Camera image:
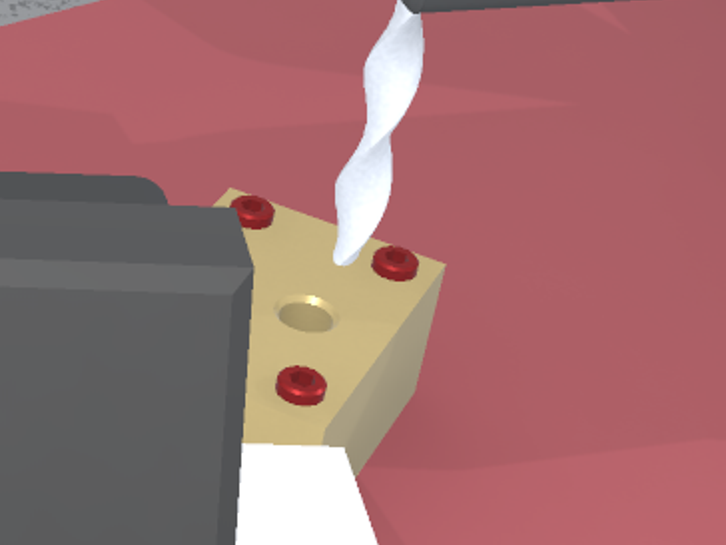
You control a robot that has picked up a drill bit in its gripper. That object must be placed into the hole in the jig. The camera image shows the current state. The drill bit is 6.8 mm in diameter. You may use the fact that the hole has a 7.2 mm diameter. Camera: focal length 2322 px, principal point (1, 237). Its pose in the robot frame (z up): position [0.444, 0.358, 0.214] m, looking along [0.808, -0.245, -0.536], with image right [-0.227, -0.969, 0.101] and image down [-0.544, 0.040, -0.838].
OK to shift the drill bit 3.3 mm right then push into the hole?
Not yet. That move goes the wrong way. Move the drill bit 3.3 mm left. Then guide it straight in.
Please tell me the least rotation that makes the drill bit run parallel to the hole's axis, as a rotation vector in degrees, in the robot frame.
[-1, 1, 0]
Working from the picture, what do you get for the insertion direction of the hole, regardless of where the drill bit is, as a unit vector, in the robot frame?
[0.00, 0.00, -1.00]
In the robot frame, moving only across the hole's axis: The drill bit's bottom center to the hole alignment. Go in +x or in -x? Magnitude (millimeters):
+x, 1.8 mm
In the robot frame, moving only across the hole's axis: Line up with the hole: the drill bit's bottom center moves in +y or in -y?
+y
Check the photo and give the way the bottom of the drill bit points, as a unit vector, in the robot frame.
[0.02, 0.02, -1.00]
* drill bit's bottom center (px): (346, 252)
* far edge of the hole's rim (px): (310, 298)
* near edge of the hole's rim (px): (303, 328)
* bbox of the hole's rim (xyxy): [279, 297, 334, 329]
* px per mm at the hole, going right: 7.8
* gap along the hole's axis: 10.4 mm
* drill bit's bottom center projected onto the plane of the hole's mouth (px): (331, 320)
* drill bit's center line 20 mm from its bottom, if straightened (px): (375, 116)
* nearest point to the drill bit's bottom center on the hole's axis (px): (320, 246)
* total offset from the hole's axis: 3.3 mm
